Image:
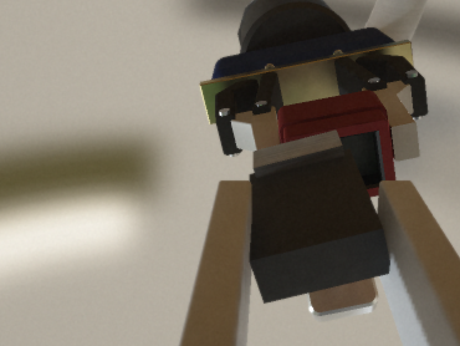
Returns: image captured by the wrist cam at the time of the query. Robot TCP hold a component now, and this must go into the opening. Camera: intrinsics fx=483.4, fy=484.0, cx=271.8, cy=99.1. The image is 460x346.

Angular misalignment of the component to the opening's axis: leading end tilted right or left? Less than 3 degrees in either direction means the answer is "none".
none

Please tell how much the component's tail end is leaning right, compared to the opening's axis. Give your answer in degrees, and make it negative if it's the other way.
1

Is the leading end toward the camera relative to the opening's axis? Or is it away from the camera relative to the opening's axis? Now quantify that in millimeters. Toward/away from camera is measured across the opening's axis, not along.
Toward, 9.1 mm

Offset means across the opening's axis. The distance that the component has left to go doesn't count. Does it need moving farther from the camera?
Yes.

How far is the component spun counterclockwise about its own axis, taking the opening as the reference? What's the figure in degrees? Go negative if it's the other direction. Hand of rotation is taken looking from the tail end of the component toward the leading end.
4

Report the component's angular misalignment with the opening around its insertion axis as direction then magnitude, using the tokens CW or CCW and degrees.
CCW 4

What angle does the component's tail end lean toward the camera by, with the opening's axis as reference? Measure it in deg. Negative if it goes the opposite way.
-3

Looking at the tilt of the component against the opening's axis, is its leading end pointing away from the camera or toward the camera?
Toward

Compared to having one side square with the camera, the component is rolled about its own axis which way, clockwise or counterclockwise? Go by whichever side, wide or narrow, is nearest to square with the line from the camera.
Counterclockwise

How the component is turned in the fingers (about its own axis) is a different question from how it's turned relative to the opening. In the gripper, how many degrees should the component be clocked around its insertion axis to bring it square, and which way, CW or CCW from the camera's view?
15° CW
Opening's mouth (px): x=341, y=165
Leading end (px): x=301, y=165
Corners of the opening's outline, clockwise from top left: x=298, y=147, x=376, y=133, x=383, y=184, x=308, y=197
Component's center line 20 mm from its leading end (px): x=309, y=206
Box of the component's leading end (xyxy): [255, 130, 346, 199]
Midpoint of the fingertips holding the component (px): x=313, y=219
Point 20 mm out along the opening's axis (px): x=352, y=199
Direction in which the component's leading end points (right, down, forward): [-0.04, -0.36, 0.93]
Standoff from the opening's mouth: 11.8 mm
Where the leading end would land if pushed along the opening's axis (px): x=298, y=148
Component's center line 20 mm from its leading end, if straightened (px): x=307, y=203
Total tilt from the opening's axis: 3 degrees
